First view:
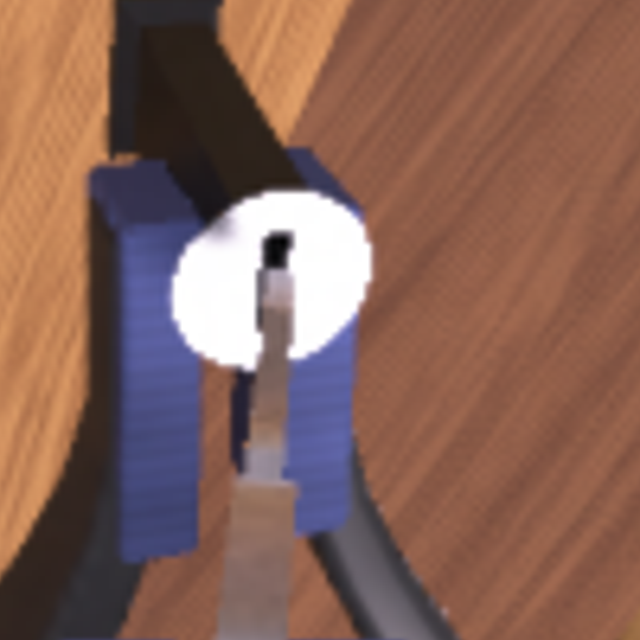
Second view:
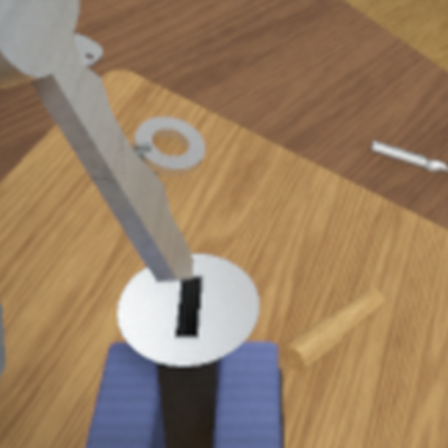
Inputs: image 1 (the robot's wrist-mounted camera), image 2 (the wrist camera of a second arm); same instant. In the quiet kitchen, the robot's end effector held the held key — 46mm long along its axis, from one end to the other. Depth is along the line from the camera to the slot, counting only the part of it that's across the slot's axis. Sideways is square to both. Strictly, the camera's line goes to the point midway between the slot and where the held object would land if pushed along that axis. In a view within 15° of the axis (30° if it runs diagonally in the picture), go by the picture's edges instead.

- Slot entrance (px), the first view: (273, 281)
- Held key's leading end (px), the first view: (280, 284)
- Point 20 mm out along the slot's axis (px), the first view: (372, 471)
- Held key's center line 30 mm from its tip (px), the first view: (249, 611)
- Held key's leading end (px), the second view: (184, 271)
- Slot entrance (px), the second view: (189, 305)
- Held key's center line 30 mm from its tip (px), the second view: (33, 19)
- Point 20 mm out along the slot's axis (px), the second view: (177, 146)
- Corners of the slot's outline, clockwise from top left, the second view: (180, 274), (204, 274), (198, 339), (173, 339)
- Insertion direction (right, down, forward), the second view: [0.00, 0.83, 0.56]
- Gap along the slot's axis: 0.0030 m
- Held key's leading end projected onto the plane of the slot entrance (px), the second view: (185, 292)
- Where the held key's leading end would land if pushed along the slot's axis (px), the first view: (267, 260)
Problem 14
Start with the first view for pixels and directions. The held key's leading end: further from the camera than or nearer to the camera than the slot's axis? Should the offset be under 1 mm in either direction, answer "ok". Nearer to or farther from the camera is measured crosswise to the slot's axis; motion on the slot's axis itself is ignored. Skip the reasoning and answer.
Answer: Nearer
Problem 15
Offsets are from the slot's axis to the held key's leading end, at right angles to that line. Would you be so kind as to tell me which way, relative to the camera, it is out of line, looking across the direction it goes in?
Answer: Toward the camera
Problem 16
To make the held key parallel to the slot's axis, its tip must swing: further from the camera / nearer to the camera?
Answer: Nearer
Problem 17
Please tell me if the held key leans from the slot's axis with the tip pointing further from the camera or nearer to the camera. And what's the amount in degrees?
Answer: Further, 10°
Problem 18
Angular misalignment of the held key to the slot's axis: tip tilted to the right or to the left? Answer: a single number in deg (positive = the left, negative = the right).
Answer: -18
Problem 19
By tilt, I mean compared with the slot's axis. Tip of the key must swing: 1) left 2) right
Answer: 1
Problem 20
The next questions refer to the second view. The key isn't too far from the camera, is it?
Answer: Yes, it is.
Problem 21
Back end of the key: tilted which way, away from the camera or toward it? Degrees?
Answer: Away from the camera, 3°
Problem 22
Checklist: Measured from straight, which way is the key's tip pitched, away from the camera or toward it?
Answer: The tip is pitched 3° toward the camera.
